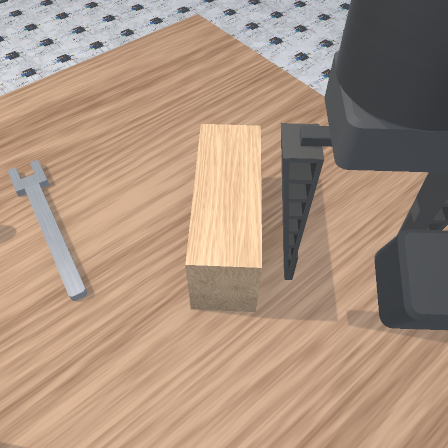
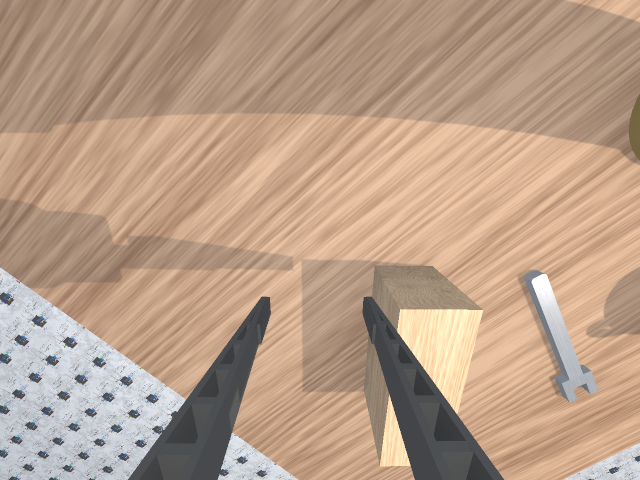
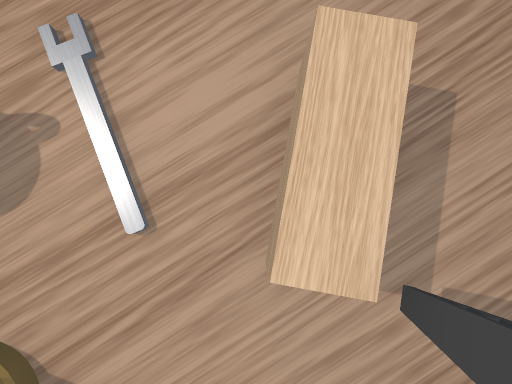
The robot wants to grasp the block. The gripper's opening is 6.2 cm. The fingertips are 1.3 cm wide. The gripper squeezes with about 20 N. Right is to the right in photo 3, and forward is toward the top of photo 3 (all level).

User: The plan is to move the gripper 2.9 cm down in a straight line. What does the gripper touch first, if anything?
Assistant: Nothing
